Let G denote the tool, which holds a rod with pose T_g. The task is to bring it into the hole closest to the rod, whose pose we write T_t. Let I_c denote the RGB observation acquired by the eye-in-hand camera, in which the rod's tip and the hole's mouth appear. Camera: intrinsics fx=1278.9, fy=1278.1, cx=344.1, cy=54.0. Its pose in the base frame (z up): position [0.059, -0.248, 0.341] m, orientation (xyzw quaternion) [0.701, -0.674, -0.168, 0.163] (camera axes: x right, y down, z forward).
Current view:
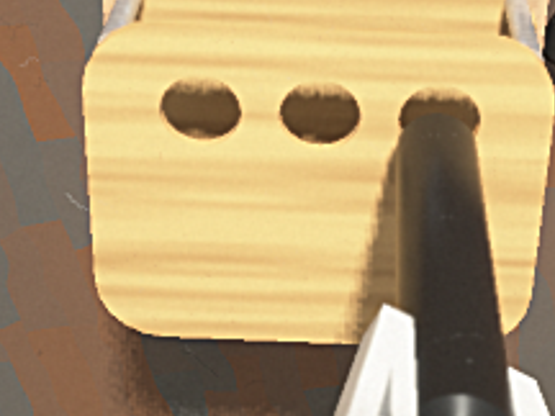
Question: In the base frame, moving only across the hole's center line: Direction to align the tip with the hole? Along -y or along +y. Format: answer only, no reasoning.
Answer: -y
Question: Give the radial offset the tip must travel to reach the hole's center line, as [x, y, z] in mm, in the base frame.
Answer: [1.7, -0.8, 0.0]
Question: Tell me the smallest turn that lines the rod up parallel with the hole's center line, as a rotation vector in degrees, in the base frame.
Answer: [2, -7, 0]
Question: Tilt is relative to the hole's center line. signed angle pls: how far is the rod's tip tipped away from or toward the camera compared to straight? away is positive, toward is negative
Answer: +7°
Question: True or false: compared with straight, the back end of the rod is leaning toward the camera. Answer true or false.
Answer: true
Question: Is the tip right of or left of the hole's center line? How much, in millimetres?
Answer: 1.1 mm left
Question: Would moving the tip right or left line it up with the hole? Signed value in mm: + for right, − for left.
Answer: 1.1
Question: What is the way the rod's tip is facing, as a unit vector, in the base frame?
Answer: [-0.12, -0.03, -0.99]
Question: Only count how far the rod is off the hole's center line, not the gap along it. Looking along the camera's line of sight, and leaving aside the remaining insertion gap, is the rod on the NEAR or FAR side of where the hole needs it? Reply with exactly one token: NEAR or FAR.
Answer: FAR
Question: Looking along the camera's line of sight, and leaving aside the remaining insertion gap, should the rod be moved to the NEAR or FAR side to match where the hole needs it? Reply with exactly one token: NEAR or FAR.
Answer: NEAR
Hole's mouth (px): (439, 121)
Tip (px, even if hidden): (436, 146)
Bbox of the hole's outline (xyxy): [398, 85, 480, 155]
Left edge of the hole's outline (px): (398, 124)
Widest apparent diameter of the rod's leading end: 60 px
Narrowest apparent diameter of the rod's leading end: 54 px
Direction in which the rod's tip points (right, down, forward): [0.04, -0.35, 0.94]
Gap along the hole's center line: 6.8 mm
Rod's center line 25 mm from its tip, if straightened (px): (442, 221)
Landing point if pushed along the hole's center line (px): (434, 128)
